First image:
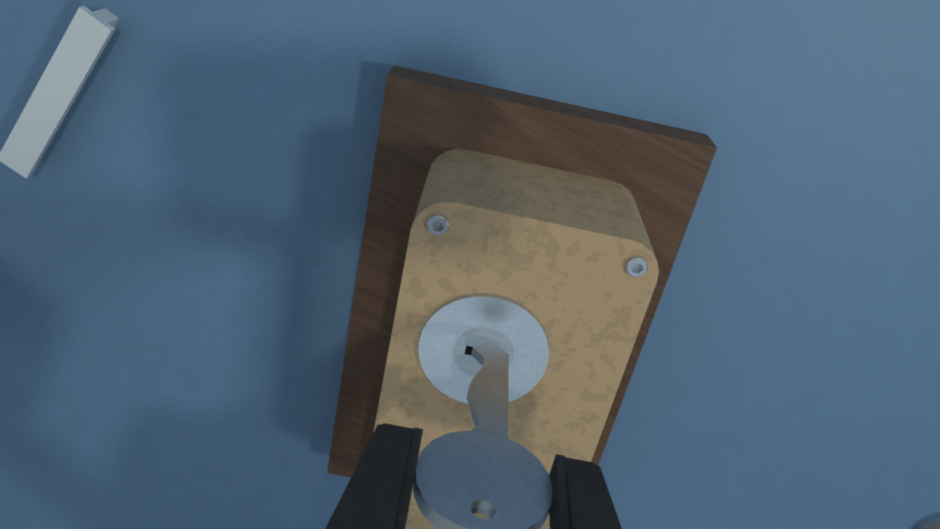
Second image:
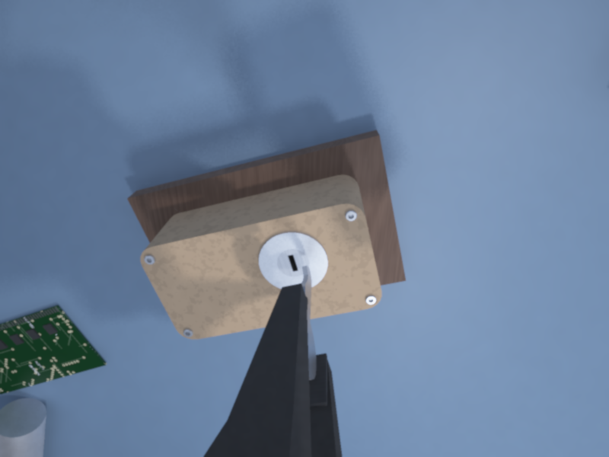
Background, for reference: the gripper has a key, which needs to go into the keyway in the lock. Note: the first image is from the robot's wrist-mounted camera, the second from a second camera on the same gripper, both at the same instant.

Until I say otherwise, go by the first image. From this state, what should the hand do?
Move the key 1.3 mm to the left and 6.3 mm further from the camera. Then guide it straight in.
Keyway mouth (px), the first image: [483, 353]
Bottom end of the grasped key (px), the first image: [489, 346]
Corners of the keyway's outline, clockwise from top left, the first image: [466, 345], [502, 352], [500, 361], [464, 354]
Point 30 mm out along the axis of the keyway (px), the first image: [476, 442]
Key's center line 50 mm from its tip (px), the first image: [480, 525]
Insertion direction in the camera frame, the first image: [0.05, -0.45, 0.89]
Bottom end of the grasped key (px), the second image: [307, 269]
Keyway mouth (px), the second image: [293, 263]
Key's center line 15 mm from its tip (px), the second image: [305, 291]
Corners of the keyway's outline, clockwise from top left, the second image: [287, 255], [293, 254], [298, 270], [293, 271]
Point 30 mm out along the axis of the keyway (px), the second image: [286, 307]
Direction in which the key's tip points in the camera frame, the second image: [0.04, -0.46, 0.89]
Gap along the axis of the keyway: 6.6 mm
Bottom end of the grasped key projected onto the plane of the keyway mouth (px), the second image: [307, 260]
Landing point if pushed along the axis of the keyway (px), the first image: [490, 330]
